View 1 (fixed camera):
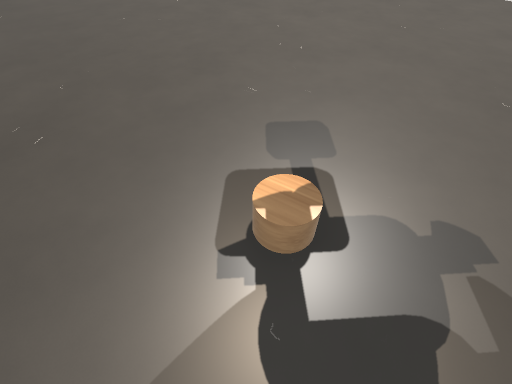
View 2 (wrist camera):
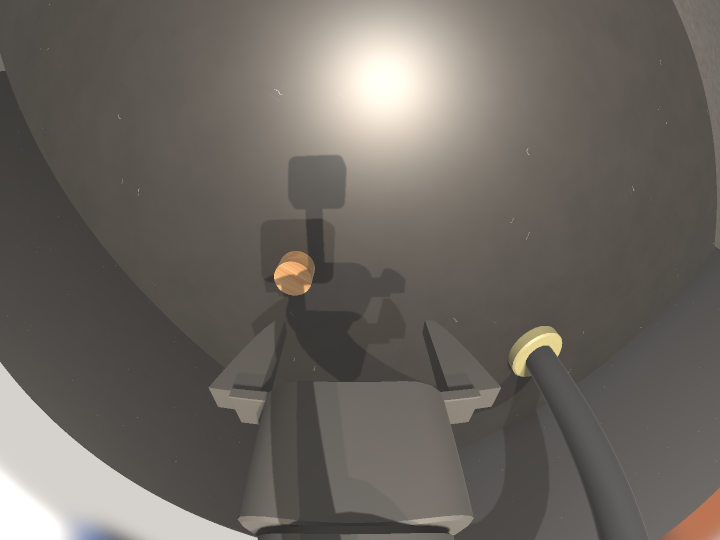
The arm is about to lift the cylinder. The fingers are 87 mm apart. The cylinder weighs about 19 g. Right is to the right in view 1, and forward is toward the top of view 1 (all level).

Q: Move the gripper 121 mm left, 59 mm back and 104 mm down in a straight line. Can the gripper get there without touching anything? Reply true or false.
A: true
